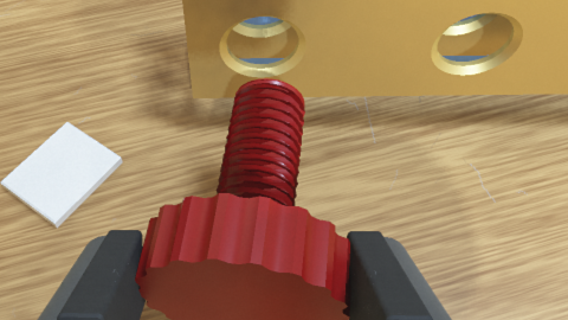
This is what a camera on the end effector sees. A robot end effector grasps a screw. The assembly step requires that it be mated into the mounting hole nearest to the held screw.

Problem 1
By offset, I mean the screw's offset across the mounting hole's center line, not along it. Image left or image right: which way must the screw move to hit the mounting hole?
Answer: Image left

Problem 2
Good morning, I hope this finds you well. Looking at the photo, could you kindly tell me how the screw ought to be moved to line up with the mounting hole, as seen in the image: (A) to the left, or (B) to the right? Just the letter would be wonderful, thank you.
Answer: A

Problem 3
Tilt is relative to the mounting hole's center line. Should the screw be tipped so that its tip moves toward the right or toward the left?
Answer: Its tip should move toward the left.

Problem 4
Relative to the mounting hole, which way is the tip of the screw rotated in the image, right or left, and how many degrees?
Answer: Right, 9 degrees
